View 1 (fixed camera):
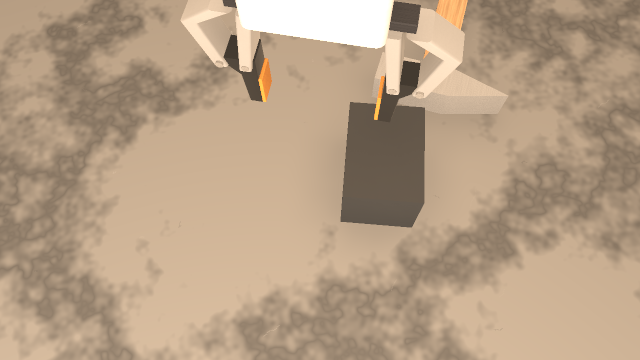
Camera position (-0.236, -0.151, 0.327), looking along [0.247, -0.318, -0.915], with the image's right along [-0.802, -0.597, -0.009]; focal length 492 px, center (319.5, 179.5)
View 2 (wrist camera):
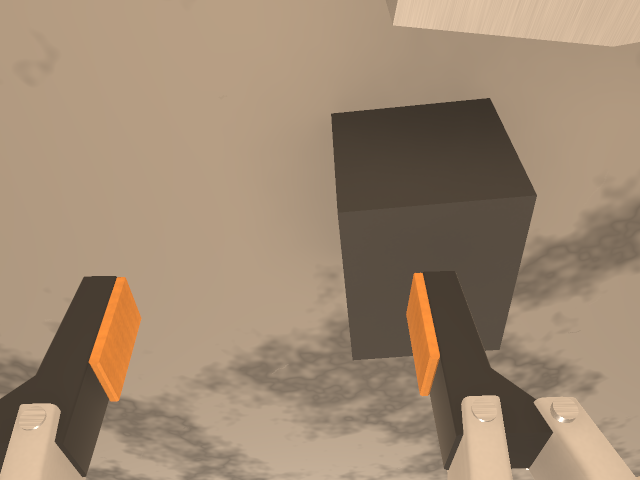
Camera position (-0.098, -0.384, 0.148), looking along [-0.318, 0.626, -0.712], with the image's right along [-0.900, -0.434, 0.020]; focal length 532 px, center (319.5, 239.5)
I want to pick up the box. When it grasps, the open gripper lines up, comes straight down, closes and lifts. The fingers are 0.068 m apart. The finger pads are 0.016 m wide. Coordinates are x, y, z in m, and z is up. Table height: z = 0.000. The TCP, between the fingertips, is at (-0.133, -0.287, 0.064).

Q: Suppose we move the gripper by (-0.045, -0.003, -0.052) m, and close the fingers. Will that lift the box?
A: Yes.
